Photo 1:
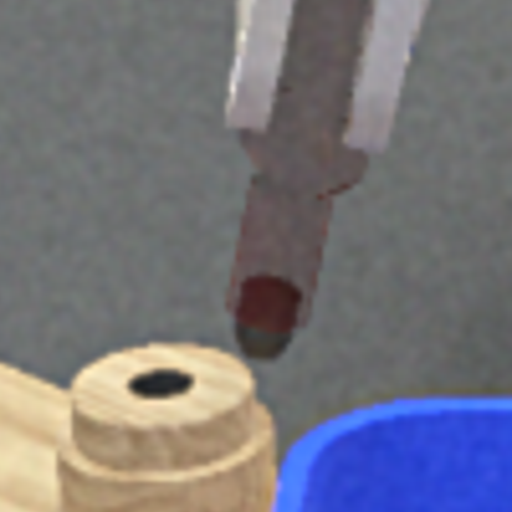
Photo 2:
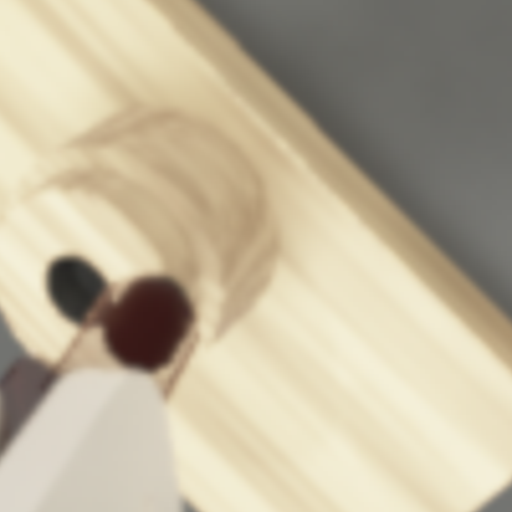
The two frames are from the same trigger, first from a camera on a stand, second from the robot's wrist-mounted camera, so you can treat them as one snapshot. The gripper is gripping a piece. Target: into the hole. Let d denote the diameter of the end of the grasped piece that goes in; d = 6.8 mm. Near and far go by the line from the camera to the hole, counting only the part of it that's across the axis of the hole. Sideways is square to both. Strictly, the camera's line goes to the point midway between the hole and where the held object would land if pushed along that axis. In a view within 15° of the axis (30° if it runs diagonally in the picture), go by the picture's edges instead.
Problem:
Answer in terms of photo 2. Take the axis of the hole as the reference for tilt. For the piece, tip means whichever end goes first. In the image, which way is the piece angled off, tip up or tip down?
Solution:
Tip up
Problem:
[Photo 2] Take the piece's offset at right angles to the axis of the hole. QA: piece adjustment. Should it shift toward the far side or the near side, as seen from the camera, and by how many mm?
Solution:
Far side, 9.9 mm
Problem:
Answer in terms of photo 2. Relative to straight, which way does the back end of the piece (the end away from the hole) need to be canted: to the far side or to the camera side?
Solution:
Far side
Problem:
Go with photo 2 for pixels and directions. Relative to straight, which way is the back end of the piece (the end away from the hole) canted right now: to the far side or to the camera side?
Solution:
Camera side
